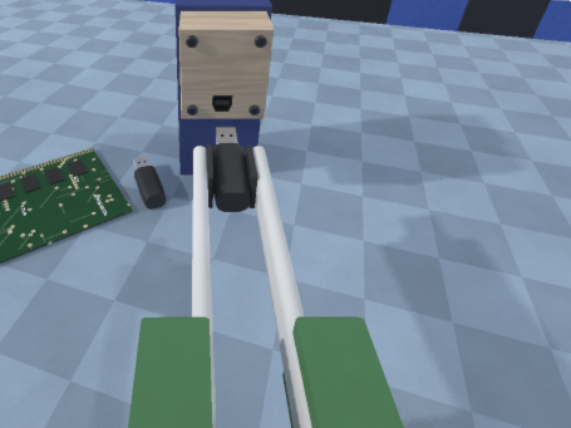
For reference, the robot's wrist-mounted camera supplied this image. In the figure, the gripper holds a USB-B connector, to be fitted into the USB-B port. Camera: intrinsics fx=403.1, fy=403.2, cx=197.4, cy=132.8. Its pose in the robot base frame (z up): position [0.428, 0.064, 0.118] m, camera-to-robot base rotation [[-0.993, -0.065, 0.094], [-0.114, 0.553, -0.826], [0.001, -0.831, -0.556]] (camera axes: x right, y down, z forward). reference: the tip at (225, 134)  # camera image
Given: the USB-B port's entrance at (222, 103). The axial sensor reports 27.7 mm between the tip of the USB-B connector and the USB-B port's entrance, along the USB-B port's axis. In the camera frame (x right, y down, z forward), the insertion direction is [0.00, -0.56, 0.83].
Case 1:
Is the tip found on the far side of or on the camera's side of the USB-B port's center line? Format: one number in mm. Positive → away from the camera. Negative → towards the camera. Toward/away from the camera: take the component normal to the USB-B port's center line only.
-1.0

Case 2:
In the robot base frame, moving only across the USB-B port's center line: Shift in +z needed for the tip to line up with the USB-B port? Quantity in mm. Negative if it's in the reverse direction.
-1.0

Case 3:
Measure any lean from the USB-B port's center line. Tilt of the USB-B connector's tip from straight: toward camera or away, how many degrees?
Toward, 4°

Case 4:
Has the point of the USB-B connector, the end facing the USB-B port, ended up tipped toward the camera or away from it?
Toward the camera

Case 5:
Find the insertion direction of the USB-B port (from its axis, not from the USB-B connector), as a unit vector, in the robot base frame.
[0.12, -0.99, 0.00]

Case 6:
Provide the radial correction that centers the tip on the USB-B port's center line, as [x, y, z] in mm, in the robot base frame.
[-0.2, 0.0, -1.0]
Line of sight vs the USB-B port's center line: 30°
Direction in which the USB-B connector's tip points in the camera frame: [-0.02, -0.62, 0.79]
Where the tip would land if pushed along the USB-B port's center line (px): (221, 101)
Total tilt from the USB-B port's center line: 4°
